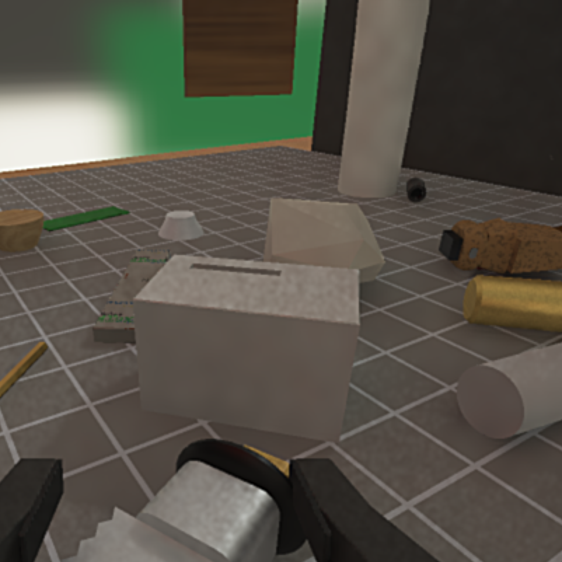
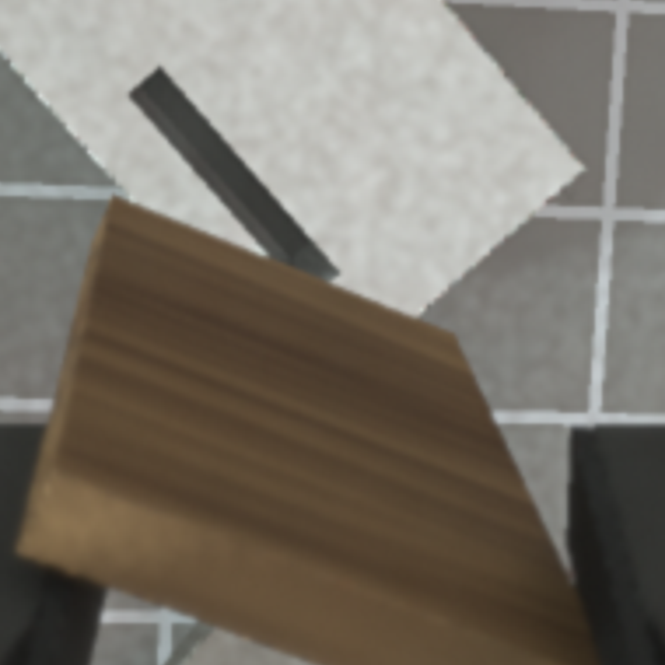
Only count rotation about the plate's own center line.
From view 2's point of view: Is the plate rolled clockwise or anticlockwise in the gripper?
clockwise

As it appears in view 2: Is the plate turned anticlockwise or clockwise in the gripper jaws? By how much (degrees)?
clockwise, 24 degrees
